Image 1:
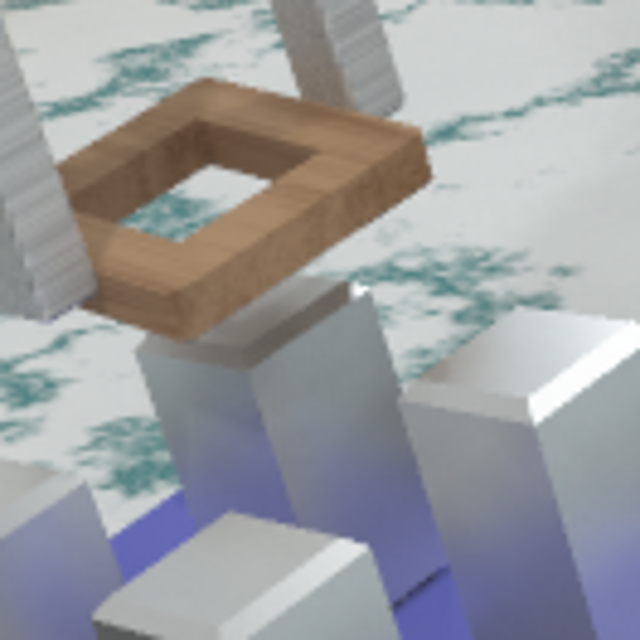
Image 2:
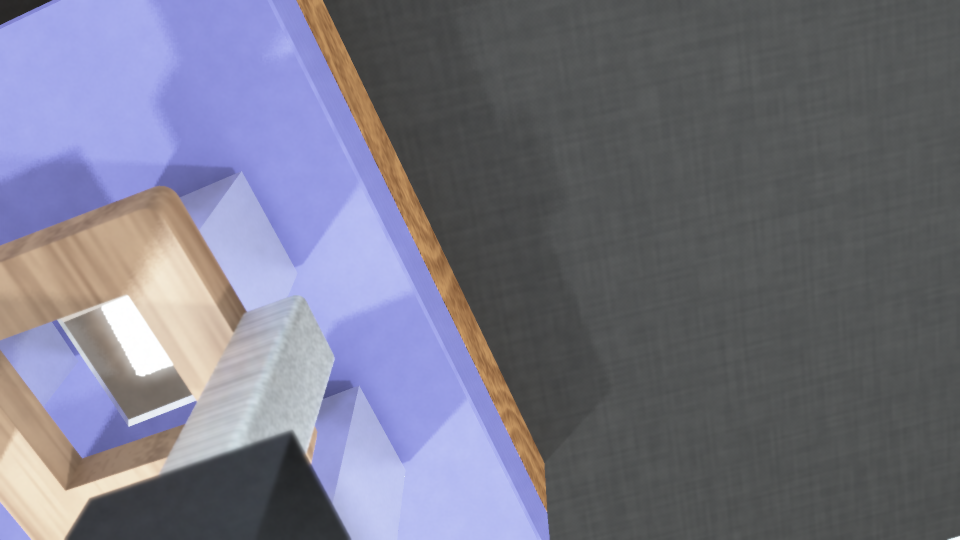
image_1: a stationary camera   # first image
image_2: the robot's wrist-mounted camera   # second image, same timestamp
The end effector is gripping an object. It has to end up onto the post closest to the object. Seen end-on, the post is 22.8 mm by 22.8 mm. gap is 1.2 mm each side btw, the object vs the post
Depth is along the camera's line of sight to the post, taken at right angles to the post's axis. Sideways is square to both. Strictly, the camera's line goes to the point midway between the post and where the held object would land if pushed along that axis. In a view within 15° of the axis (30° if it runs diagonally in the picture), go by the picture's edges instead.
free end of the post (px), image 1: [246, 306]
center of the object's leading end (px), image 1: [202, 226]
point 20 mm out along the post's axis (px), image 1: [201, 168]
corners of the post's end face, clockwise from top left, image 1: [149, 332], [250, 266], [344, 280], [243, 348]
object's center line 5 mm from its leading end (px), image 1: [192, 192]
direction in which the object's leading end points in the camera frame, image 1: [0.23, 0.85, 0.47]
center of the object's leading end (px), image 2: [110, 368]
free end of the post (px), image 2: [149, 351]
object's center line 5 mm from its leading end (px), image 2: [99, 389]
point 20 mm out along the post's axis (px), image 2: [103, 421]
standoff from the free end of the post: 11 mm
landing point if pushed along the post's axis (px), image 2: [136, 331]
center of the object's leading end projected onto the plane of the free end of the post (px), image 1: [228, 303]
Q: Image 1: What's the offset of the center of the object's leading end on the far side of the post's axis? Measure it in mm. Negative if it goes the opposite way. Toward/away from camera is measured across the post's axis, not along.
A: 3
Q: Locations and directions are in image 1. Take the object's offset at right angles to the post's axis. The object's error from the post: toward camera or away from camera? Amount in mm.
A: Away from camera, 3 mm.
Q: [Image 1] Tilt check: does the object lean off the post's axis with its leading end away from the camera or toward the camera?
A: away
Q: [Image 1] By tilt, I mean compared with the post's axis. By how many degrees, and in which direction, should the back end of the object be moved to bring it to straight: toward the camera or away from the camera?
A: 5°, away from the camera
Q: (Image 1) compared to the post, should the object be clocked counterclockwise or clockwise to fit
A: counterclockwise
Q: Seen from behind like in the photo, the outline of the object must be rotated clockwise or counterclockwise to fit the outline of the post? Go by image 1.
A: counterclockwise
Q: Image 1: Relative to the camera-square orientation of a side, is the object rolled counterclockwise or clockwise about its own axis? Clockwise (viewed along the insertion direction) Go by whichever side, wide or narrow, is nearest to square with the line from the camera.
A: counterclockwise
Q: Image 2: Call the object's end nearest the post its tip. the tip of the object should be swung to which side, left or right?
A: right
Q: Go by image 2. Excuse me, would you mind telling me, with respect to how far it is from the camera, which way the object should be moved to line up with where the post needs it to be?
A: Farther from the camera
